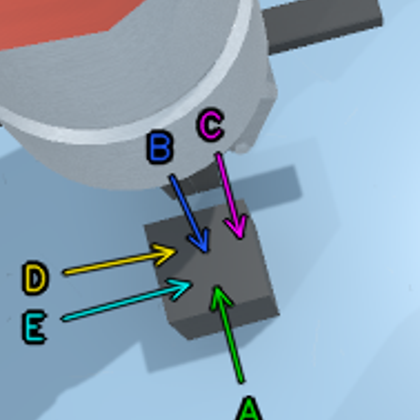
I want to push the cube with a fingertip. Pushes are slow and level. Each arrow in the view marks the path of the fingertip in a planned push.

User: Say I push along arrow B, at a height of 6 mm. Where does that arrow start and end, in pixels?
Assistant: From (171, 177) to (205, 250)

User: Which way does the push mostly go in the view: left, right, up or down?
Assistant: down

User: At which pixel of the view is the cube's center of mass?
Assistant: (214, 272)

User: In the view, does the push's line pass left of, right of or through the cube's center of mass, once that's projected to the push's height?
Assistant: Through it

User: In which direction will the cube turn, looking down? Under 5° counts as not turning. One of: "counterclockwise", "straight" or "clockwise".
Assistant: straight
